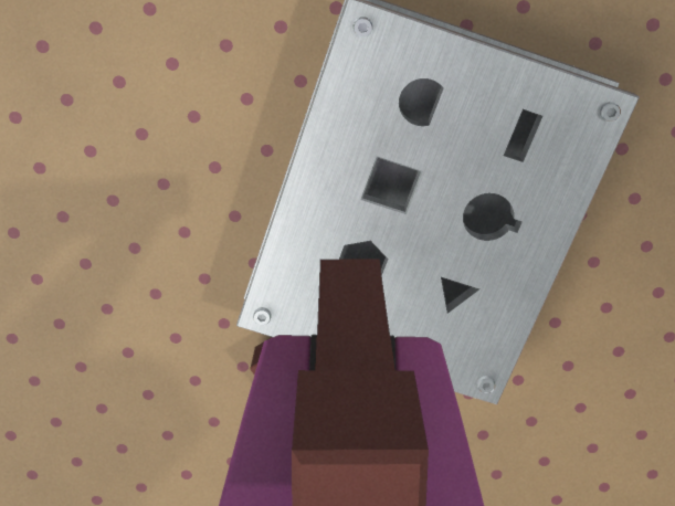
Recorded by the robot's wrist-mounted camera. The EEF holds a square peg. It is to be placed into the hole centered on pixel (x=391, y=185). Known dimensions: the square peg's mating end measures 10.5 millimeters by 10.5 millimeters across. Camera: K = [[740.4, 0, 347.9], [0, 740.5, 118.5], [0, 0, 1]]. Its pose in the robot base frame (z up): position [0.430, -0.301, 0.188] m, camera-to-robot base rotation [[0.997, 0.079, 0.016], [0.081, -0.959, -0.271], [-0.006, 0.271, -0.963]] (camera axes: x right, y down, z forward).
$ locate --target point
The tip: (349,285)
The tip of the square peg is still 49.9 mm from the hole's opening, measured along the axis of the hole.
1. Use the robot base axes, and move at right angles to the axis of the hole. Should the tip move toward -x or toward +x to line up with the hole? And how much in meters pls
+x, 0.010 m
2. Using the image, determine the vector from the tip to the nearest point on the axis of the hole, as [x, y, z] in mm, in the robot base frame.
[10.0, 0.9, 0.0]
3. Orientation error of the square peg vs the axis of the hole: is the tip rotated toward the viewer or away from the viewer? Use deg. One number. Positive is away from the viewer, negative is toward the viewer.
2
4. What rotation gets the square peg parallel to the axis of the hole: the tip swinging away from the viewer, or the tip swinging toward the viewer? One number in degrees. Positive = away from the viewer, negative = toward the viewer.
-2
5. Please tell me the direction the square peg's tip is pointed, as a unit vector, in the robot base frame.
[-0.02, -0.03, -1.00]
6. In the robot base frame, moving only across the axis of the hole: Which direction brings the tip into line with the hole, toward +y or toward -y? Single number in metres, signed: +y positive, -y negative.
0.001
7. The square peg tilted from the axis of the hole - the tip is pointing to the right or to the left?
Left
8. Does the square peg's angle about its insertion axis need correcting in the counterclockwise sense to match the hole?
No.
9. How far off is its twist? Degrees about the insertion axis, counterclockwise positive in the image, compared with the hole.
+18
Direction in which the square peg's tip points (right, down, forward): [-0.02, -0.24, 0.97]
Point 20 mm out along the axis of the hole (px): (396,218)
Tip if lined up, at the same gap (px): (405,285)
